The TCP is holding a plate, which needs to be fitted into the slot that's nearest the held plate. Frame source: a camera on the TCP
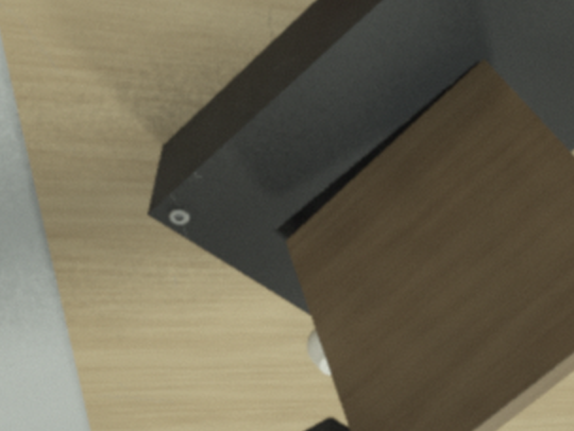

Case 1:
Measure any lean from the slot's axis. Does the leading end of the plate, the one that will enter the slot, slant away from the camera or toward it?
toward

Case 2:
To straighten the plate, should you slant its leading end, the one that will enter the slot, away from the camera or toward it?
away

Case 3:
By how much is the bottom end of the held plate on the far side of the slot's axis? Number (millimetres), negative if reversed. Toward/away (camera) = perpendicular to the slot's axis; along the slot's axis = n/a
-3

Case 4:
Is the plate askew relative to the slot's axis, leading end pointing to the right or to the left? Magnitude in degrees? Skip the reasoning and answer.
Left, 10°

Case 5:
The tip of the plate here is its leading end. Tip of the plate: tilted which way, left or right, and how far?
10° to the left
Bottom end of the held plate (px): (387, 159)
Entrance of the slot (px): (379, 160)
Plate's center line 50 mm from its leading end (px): (465, 294)
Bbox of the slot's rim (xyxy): [275, 64, 493, 244]
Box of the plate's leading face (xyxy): [285, 58, 494, 249]
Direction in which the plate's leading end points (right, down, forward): [-0.38, -0.65, 0.66]
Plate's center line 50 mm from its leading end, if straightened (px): (421, 298)
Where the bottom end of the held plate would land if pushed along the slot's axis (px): (384, 149)
